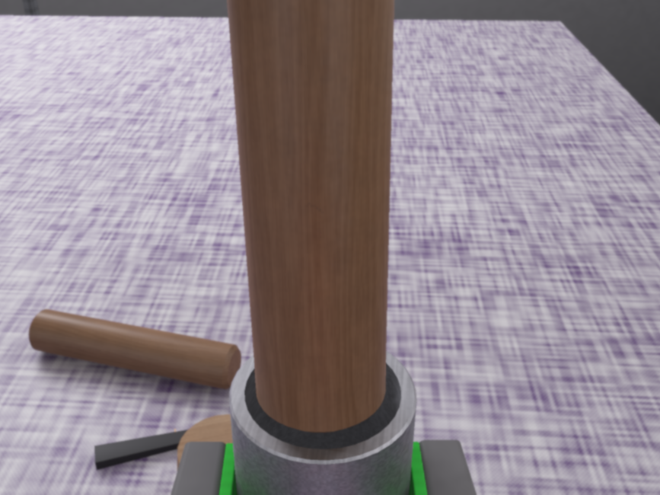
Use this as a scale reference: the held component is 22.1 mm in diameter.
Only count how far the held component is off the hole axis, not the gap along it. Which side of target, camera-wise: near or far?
Near.
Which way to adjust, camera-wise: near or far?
Far.
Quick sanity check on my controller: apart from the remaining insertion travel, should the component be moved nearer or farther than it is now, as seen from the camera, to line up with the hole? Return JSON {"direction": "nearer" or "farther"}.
{"direction": "farther"}
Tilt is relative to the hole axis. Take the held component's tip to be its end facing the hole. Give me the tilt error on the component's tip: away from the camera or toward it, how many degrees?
Toward the camera, 3°
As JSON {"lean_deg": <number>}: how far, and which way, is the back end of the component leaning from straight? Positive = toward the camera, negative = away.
{"lean_deg": -3}
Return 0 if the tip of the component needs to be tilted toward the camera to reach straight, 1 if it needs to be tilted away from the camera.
1
